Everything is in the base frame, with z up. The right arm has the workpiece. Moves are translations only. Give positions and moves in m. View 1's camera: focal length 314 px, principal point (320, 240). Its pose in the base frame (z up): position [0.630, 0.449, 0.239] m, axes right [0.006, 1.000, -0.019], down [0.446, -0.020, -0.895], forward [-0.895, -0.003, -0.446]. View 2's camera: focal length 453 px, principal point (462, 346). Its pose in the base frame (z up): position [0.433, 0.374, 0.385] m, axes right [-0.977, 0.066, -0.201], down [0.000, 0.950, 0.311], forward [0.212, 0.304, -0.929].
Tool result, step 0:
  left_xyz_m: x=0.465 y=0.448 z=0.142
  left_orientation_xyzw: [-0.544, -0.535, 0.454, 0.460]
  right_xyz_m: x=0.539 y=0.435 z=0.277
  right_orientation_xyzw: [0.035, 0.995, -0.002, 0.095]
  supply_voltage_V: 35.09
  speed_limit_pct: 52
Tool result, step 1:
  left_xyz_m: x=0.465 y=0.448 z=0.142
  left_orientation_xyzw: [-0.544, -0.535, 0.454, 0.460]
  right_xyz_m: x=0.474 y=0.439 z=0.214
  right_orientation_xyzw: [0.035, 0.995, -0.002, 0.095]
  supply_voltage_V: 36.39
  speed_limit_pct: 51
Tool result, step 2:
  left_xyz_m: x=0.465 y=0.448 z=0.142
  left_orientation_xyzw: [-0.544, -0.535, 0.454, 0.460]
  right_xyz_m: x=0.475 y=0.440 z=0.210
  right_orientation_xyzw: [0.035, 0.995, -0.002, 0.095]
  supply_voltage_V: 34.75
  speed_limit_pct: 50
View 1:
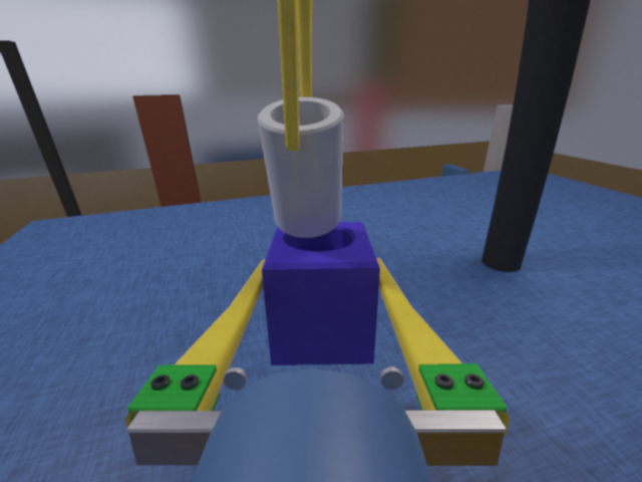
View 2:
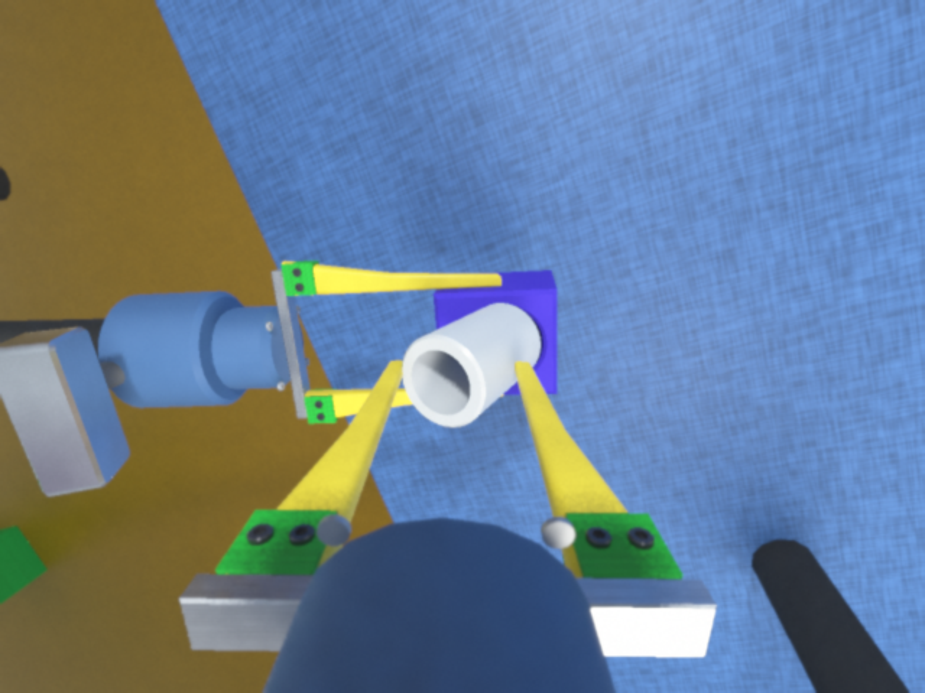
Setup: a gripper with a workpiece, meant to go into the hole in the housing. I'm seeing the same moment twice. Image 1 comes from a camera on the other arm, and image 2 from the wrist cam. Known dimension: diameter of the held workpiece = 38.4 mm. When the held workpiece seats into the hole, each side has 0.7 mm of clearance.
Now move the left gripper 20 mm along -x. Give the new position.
x=0.445 y=0.448 z=0.142
